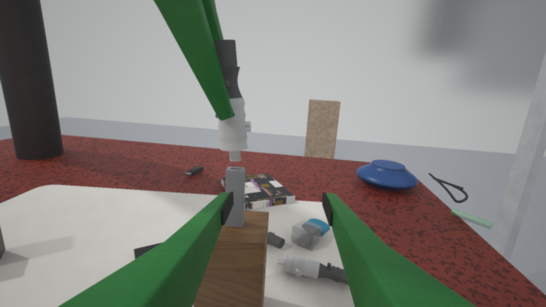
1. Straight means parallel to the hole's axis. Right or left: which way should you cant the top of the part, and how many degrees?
Right, 6 degrees
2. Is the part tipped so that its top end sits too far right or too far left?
left
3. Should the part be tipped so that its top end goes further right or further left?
right
